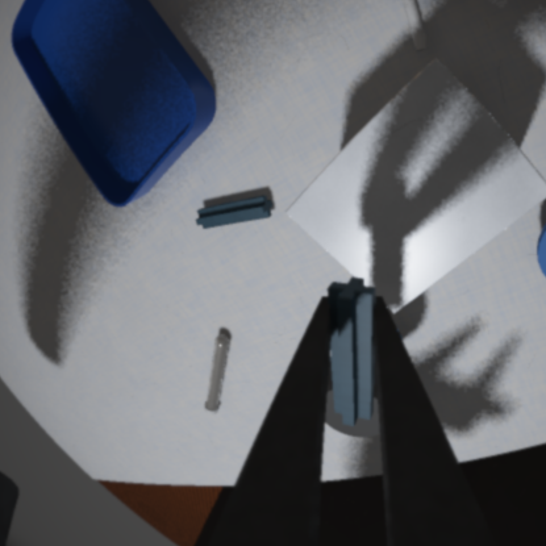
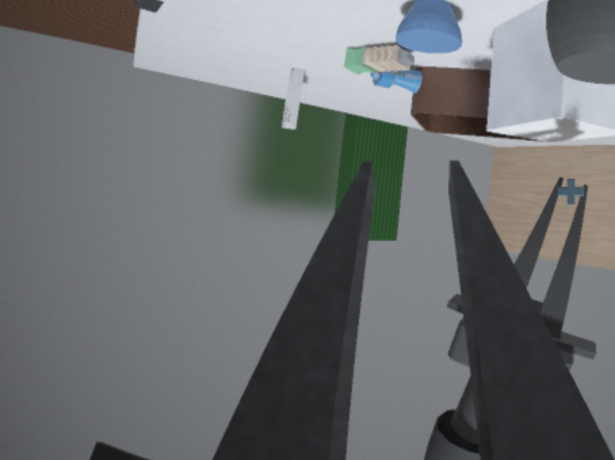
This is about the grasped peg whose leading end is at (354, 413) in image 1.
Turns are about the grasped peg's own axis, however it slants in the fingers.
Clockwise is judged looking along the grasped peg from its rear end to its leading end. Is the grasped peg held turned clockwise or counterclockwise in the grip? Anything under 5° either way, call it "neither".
Clockwise

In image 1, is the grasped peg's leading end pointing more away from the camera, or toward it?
Away
